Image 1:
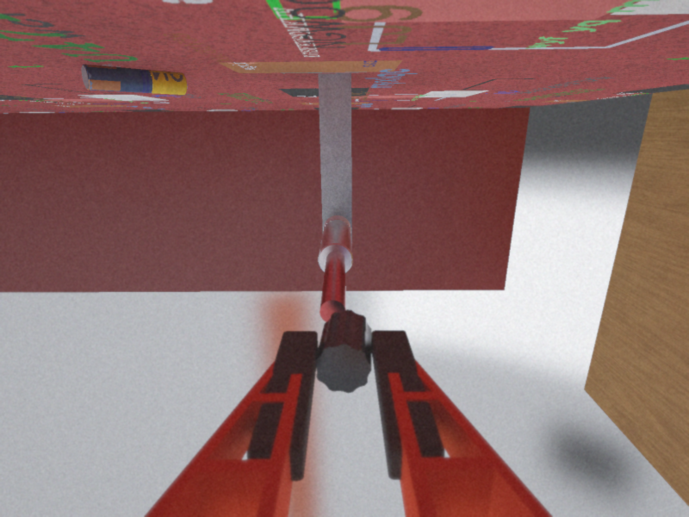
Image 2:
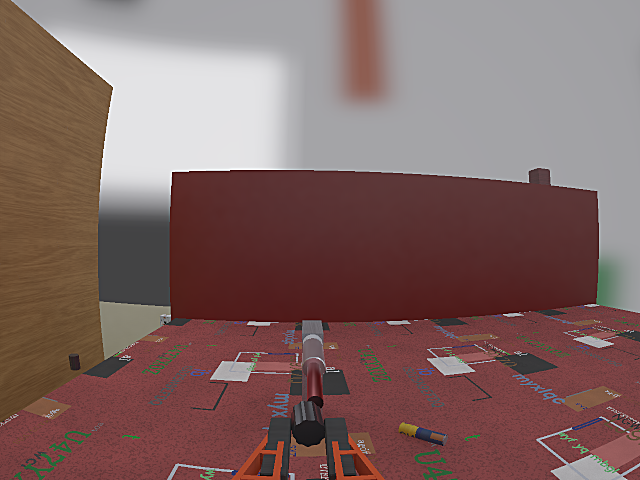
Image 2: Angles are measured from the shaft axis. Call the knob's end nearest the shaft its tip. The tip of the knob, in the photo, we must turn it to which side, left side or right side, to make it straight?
right

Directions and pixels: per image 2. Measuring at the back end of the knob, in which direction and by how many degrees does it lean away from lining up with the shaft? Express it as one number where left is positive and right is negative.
-4.1°

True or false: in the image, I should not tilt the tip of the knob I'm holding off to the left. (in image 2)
True

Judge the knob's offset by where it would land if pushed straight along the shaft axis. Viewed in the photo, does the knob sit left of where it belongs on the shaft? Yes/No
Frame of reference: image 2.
Yes

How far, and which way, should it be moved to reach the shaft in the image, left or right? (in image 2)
5 mm right

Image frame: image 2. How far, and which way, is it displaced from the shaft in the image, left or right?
5 mm left
